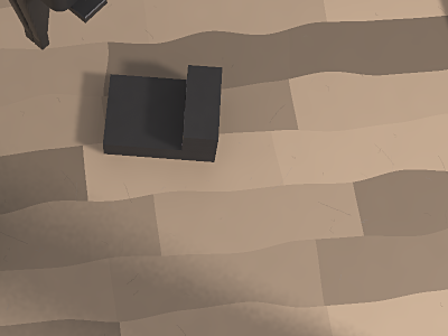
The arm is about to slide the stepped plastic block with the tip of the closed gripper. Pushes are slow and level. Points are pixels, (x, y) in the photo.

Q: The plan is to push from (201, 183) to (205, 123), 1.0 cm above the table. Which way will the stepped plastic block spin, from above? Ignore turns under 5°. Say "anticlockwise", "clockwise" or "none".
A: anticlockwise

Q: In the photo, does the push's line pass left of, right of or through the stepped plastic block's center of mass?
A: Right of it

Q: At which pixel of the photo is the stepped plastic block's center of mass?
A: (173, 115)

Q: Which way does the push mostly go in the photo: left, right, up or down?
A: up
